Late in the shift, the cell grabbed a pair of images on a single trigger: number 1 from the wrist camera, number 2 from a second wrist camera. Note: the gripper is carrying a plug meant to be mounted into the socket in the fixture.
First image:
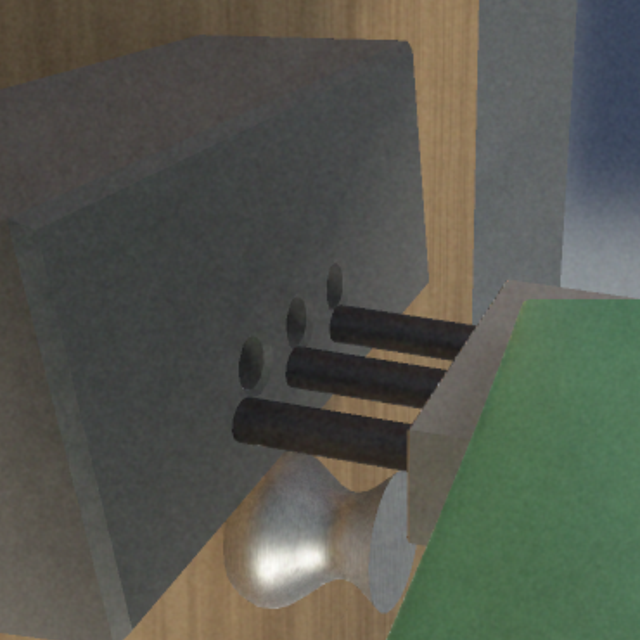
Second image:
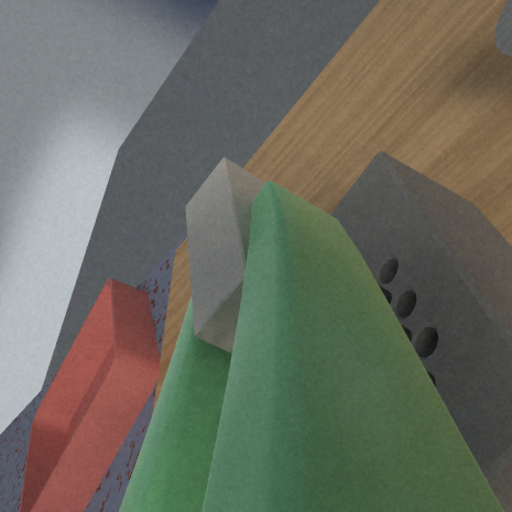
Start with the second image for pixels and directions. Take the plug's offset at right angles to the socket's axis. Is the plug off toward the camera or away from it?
toward
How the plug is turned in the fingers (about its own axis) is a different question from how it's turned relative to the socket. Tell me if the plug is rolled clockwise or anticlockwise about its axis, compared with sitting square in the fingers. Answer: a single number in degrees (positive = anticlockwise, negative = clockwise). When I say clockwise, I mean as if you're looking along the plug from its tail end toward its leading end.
0
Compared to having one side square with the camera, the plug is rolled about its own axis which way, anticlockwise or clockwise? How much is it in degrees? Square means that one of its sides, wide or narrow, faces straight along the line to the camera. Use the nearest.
Clockwise, 26°
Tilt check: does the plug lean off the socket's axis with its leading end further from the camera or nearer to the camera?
Further
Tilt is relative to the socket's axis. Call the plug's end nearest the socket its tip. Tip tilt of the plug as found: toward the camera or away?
As found, the tip is tilted 2° away from the camera.
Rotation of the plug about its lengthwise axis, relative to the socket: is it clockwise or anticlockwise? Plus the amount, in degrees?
0°
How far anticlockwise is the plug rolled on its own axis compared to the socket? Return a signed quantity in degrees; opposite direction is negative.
0
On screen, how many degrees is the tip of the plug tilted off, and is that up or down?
4°, down
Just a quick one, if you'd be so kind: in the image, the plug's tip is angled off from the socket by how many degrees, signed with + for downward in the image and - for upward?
+4°
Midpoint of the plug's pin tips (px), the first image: (294, 366)
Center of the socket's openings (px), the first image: (300, 321)
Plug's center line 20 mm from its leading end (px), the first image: (463, 394)
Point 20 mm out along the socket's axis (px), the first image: (451, 333)
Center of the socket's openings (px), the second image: (403, 302)
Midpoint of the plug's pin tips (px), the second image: (402, 339)
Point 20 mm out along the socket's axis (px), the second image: (330, 268)
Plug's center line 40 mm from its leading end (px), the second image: (238, 249)
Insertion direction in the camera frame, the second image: [0.83, 0.41, 0.37]
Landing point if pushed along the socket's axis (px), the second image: (424, 348)
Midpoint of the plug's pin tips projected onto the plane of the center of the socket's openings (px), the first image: (249, 363)
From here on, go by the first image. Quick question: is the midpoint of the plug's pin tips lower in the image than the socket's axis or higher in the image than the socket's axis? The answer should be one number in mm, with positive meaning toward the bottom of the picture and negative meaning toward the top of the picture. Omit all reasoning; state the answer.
5.5
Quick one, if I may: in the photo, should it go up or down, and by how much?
Up, 5.5 mm
